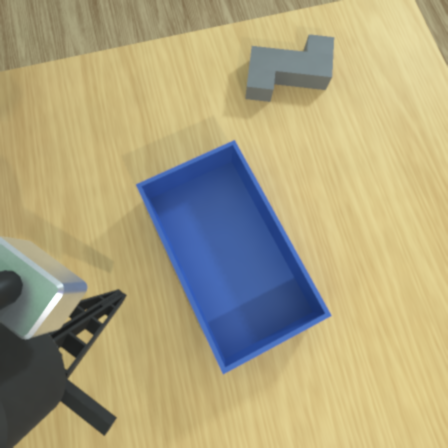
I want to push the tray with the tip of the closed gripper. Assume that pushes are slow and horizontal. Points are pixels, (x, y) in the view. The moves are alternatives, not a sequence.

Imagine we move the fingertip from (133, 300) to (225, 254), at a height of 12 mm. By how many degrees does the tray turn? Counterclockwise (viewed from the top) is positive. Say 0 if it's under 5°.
0

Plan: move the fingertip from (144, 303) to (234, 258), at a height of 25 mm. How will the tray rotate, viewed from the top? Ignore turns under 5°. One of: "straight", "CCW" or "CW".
CCW

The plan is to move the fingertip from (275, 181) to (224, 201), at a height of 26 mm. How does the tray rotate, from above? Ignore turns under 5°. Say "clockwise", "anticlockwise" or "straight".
anticlockwise
